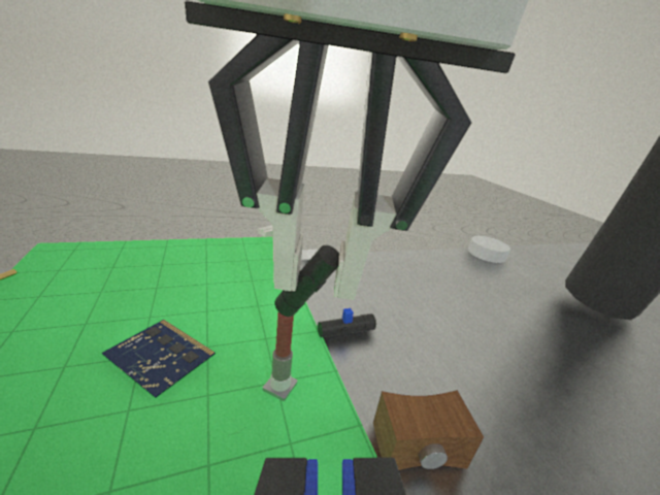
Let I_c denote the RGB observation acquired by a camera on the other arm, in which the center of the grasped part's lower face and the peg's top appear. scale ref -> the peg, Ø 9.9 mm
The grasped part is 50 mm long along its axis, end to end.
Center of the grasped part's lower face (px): (285, 305)
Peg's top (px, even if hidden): (286, 311)
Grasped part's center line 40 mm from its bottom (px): (320, 266)
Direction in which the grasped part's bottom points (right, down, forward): [-0.52, 0.60, 0.60]
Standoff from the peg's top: 6 mm
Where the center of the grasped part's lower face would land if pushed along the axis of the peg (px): (285, 313)
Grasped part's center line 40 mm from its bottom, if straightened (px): (290, 243)
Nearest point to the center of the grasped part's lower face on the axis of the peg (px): (286, 303)
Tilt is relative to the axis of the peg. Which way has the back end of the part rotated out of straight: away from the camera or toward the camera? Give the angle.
Toward the camera, 20°
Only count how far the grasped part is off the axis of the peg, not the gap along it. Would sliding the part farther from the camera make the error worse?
No
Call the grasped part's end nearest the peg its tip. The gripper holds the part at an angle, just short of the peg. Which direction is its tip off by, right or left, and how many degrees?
Left, 23 degrees
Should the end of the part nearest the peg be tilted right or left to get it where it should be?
right
